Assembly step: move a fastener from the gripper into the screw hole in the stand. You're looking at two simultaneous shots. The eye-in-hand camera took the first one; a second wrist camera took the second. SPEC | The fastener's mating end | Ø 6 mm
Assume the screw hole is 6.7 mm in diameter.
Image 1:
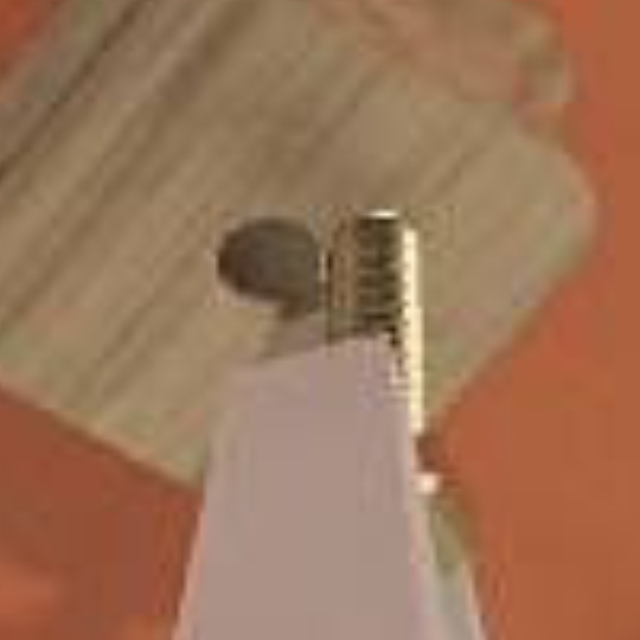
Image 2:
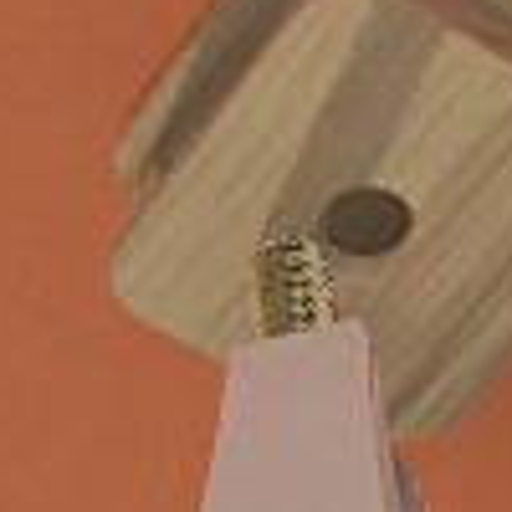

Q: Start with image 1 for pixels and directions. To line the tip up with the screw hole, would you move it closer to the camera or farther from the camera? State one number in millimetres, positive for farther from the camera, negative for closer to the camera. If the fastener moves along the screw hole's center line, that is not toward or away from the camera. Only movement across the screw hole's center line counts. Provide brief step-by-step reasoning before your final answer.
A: Image 1: tip at [374, 247], screw hole at [271, 270]
Image 2: tip at [288, 267], screw hole at [369, 230]
Let g be the gap along the axis, d the offset away from image 1's camera, and s the offset to the right in image 1
s ≈ 6.2 mm
In image 1 it looks -1.4 mm out along the axis: 0.57 g + 0.82 d - 0.03 s = -1.4
In image 2 it looks 1.9 mm out along the axis: 0.55 g - 0.83 d - 0.1 s = 1.9
Solving: g = 1.1 mm, d = -2.3 mm
=> 2.3
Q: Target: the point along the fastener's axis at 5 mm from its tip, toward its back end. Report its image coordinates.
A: [374, 296]
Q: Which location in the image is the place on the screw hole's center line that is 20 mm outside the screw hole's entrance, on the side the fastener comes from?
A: [269, 477]
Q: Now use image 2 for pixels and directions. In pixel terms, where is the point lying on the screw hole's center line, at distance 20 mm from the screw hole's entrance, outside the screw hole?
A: [394, 389]
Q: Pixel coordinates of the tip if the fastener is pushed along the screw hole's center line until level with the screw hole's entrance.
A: [287, 259]
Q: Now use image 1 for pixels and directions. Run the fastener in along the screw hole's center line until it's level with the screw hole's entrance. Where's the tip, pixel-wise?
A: [374, 237]
